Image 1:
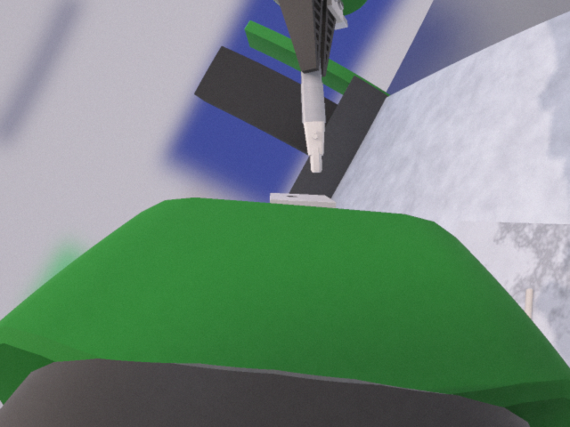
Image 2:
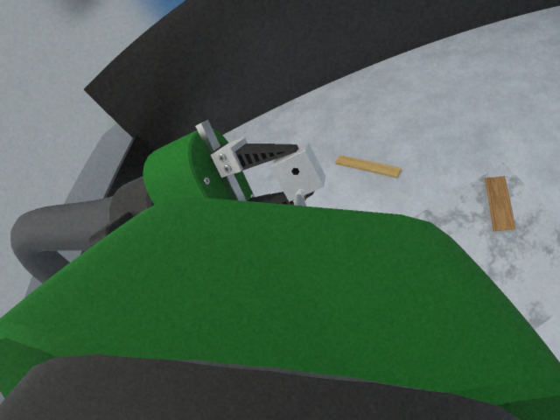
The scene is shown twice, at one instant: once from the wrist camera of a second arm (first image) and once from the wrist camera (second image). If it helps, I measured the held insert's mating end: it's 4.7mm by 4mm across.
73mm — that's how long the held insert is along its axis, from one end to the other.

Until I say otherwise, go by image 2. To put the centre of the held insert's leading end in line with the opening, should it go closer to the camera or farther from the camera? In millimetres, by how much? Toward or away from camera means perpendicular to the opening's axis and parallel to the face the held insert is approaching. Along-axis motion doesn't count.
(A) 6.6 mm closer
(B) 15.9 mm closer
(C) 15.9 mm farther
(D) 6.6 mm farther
A
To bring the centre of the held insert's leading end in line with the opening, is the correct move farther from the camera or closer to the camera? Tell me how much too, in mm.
closer, 6.6 mm
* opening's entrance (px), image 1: [291, 196]
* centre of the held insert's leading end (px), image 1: [316, 172]
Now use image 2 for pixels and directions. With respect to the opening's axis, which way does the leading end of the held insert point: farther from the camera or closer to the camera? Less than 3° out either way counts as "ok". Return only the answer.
farther
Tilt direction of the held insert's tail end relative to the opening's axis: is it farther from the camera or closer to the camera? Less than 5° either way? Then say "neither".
closer
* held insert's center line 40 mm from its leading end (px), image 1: [311, 81]
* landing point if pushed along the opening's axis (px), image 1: [315, 197]
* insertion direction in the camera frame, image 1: [-0.05, 0.99, 0.16]
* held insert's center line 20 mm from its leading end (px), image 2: [300, 202]
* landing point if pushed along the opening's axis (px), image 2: [303, 185]
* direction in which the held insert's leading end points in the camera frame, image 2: [0.09, -0.32, 0.94]
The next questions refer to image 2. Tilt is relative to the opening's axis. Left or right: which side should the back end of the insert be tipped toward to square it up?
Left
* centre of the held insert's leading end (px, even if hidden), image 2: [301, 191]
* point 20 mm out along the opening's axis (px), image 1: [294, 147]
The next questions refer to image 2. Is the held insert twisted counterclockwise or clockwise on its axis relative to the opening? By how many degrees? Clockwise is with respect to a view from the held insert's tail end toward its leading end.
Can't tell exactly from this view: somewhere between 16° clockwise and 14° counterclockwise. A closer look or another angle would help.
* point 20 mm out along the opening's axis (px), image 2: [290, 183]
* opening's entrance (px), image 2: [295, 171]
